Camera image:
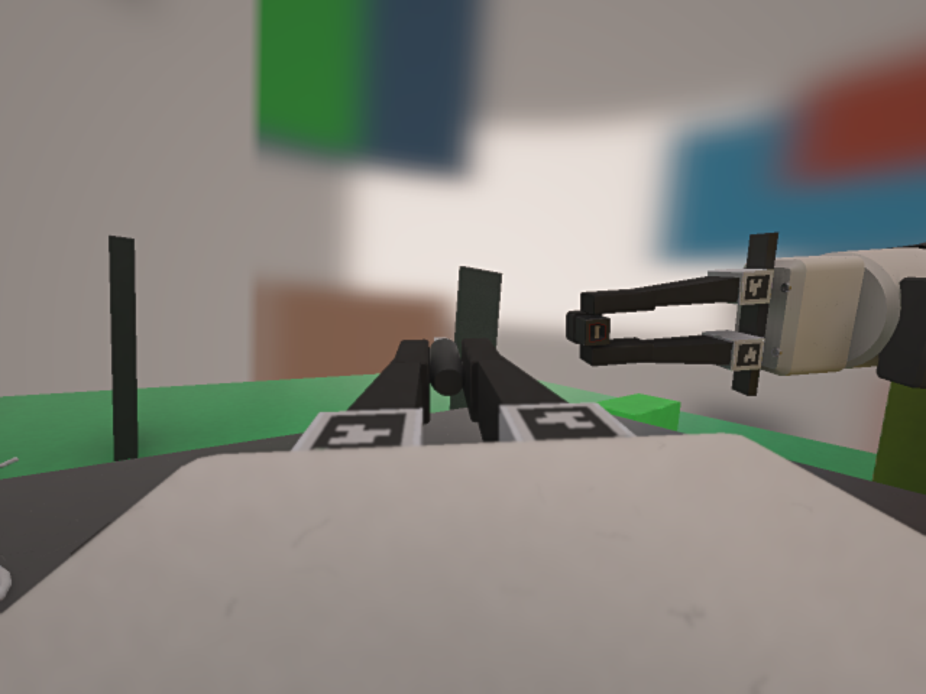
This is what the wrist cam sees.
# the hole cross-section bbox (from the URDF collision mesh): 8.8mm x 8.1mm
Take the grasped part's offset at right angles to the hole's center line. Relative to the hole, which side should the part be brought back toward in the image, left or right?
Right
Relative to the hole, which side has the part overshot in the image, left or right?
Left
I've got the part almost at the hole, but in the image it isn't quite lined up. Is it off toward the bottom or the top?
bottom
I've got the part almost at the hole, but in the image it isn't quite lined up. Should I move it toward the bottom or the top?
top
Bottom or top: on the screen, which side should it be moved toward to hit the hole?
top
